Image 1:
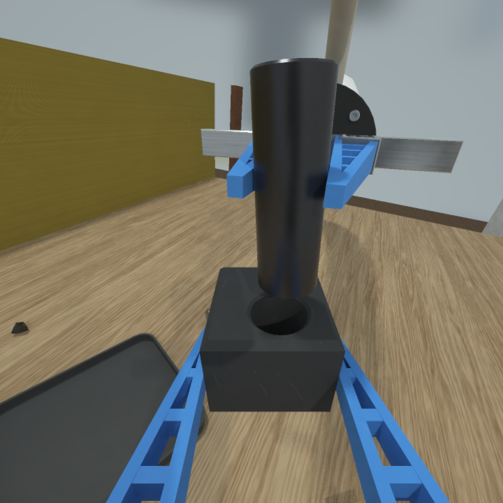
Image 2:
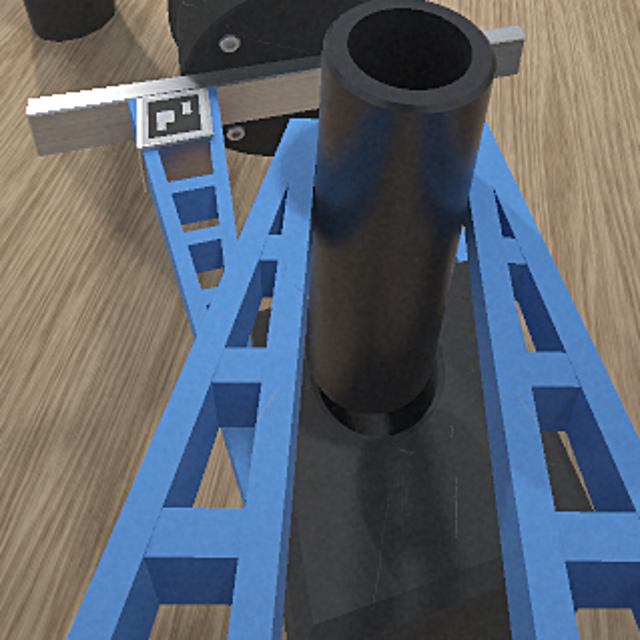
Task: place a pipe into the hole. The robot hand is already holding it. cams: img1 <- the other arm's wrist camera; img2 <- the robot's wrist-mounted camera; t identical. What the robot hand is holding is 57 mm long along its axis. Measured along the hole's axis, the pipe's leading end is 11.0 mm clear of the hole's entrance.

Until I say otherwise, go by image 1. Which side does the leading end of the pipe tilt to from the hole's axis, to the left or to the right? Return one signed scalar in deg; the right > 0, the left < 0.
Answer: 1.8
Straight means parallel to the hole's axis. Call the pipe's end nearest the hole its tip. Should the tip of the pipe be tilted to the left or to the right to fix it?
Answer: The tip should be tilted to the left.
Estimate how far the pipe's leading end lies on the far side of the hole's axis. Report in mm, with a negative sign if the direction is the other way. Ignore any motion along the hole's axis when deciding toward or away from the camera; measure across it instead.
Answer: 2.8
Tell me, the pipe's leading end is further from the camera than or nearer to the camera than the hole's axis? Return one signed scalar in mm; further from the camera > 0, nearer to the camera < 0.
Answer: 2.8
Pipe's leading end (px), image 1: (287, 279)
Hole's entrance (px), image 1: (279, 310)
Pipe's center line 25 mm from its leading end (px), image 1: (289, 206)
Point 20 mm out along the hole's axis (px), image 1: (281, 260)
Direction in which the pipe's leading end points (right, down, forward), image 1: [0.03, 0.88, 0.48]
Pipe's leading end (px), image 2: (370, 343)
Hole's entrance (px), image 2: (377, 364)
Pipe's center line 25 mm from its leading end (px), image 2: (384, 234)
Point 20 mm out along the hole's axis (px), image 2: (384, 287)
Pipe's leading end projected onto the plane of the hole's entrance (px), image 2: (367, 384)
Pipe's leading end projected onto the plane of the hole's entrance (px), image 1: (285, 305)
